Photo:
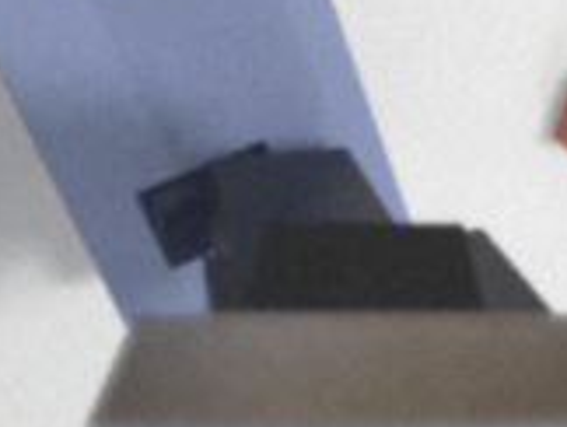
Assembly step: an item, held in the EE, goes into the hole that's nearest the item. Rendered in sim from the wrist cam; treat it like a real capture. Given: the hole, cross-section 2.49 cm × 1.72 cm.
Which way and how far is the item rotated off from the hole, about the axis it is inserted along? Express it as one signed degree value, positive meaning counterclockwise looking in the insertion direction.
-20°

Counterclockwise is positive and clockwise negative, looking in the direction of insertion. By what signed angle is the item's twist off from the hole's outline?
-20°

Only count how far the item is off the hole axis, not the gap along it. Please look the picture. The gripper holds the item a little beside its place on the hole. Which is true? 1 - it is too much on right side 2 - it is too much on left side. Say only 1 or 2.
1

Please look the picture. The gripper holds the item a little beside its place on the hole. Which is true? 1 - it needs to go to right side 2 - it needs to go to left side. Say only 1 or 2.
2

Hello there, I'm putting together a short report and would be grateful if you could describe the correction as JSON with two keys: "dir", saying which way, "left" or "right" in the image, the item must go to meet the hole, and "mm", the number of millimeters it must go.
{"dir": "left", "mm": 11.2}
